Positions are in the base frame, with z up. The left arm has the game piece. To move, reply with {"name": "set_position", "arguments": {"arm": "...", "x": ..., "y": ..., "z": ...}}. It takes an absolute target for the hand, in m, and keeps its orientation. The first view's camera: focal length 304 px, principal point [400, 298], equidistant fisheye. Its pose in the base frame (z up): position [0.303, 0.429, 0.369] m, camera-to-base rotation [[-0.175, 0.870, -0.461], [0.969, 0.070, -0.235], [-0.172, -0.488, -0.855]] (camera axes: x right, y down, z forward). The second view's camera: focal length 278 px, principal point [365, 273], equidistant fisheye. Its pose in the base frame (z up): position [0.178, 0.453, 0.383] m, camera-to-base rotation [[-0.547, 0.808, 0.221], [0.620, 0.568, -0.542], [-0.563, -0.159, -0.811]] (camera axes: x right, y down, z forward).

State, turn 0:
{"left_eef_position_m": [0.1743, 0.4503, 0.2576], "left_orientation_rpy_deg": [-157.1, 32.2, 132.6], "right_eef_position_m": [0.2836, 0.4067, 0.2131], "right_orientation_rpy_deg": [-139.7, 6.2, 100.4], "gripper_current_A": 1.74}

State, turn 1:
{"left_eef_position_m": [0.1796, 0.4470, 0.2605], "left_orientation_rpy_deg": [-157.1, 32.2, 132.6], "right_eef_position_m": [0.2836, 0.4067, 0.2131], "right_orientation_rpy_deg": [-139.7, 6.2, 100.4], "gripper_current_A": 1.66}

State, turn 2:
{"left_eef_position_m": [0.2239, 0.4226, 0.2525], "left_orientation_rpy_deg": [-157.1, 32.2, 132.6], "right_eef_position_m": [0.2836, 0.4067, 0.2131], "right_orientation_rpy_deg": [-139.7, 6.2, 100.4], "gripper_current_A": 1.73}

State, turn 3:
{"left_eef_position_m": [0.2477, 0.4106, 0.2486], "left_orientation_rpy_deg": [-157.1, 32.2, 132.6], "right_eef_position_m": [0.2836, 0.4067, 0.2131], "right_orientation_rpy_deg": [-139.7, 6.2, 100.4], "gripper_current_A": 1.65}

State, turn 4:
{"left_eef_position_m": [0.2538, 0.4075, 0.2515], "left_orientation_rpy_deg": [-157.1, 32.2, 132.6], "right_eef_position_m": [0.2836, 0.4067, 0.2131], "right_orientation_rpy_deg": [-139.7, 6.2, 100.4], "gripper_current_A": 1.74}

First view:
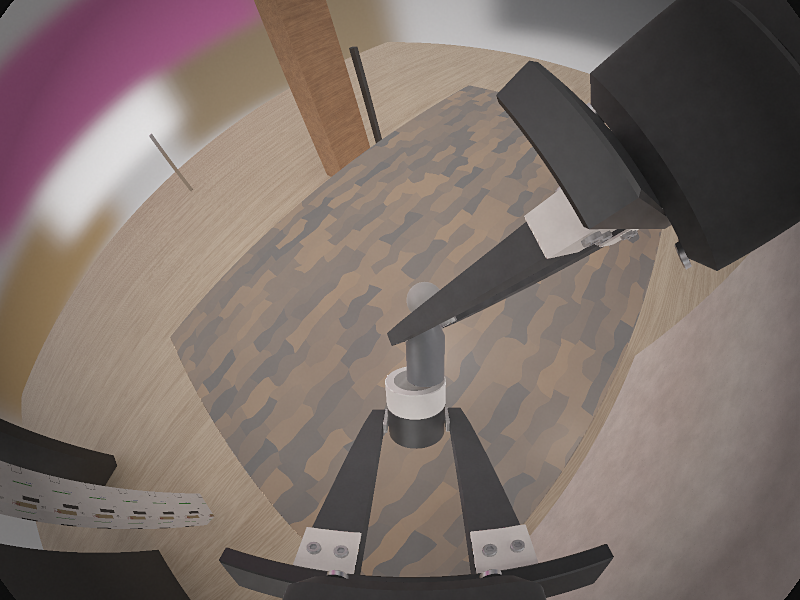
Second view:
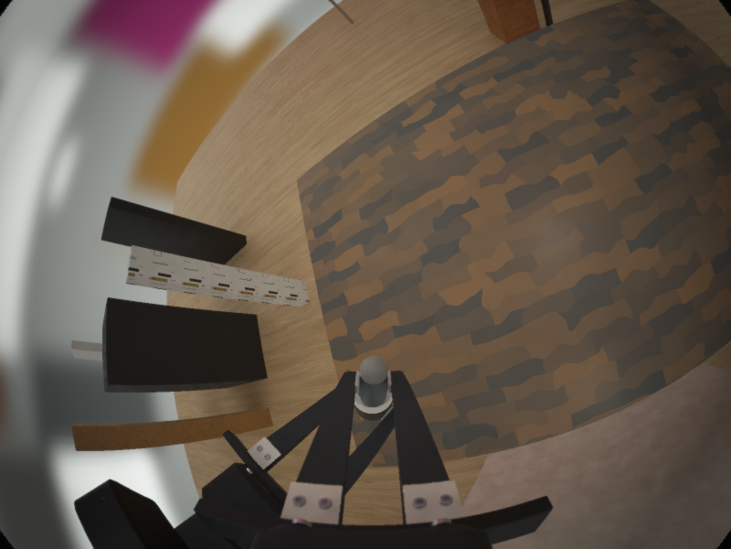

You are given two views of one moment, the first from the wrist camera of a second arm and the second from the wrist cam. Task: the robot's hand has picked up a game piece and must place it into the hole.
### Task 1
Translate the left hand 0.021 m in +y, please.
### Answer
{"name": "set_position", "arguments": {"arm": "left", "x": 0.2538, "y": 0.4285, "z": 0.2515}}
